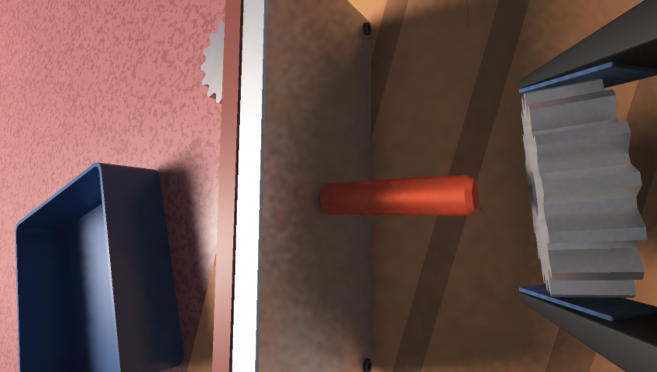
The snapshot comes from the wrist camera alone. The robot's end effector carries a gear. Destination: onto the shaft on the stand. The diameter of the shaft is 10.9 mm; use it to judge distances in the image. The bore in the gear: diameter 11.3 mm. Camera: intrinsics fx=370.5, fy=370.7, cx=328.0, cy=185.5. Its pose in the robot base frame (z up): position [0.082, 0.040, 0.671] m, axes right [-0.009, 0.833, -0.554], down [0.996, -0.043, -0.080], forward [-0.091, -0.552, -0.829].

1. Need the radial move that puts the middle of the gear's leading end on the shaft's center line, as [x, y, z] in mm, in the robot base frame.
[-0.1, 0.0, -0.1]

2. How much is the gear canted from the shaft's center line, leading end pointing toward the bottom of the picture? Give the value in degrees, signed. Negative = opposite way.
4

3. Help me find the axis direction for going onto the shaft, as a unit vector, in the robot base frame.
[0.00, -1.00, 0.00]

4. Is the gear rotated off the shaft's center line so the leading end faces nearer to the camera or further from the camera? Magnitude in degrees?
Nearer, 8 degrees

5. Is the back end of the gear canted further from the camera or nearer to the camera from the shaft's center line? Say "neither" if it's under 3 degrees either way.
Further

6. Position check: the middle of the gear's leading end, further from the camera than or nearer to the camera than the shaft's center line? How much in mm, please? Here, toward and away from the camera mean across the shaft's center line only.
0 mm

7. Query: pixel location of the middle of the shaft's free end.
(475, 194)

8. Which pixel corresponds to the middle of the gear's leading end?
(534, 193)

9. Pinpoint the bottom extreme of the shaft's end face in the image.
(476, 209)

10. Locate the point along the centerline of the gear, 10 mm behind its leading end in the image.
(583, 189)

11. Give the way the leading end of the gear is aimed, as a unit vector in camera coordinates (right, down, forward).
[-0.90, 0.11, 0.43]

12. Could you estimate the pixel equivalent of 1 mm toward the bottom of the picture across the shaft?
3.8

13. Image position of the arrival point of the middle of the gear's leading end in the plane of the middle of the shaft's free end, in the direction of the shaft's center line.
(475, 195)
